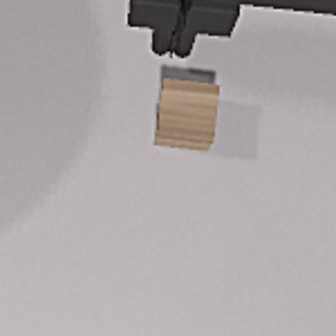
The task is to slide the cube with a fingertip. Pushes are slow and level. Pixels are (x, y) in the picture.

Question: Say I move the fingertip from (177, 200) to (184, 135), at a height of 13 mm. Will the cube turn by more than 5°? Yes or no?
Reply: No
